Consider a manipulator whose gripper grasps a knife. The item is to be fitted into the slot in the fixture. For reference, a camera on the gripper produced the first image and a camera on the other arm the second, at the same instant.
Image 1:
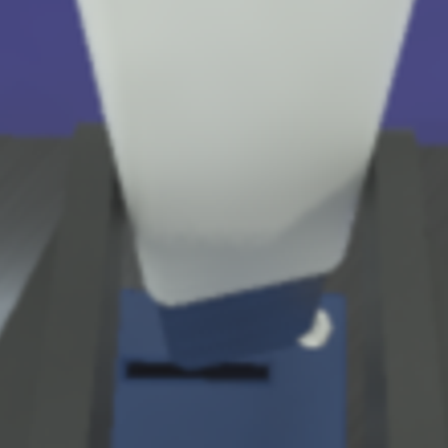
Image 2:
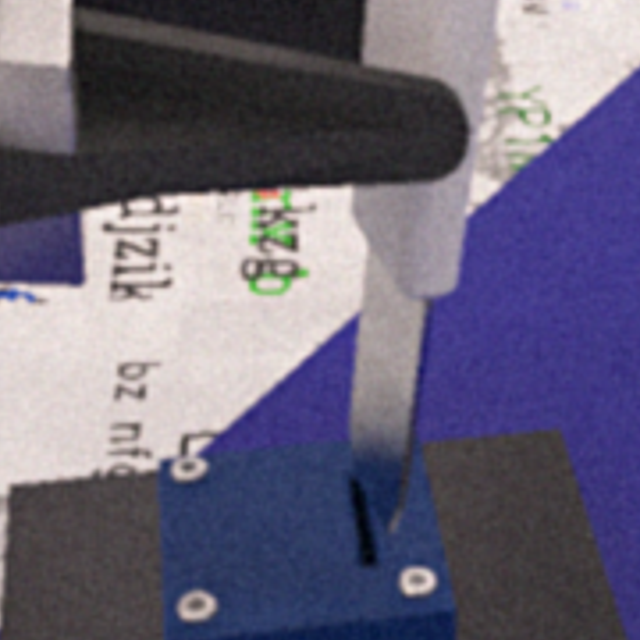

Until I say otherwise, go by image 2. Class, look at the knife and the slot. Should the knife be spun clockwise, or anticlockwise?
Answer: clockwise

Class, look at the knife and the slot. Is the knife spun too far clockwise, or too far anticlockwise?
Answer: anticlockwise

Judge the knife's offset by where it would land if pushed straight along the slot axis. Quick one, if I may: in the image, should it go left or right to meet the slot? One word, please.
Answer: left

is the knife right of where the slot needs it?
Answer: yes

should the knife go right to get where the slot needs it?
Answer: no

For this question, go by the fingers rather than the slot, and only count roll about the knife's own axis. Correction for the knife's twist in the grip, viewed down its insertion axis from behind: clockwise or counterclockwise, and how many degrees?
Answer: Clockwise 14°

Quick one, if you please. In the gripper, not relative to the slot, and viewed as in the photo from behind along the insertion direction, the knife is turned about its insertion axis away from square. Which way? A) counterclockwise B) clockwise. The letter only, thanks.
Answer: A

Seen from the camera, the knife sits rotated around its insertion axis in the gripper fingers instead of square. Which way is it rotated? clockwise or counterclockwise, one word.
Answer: counterclockwise

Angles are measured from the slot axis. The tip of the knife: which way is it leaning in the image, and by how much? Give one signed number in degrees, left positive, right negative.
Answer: 8°

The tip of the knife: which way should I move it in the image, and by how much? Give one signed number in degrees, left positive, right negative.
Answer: -8°

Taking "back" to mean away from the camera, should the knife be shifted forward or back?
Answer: back

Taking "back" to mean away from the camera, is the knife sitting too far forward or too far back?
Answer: too far forward
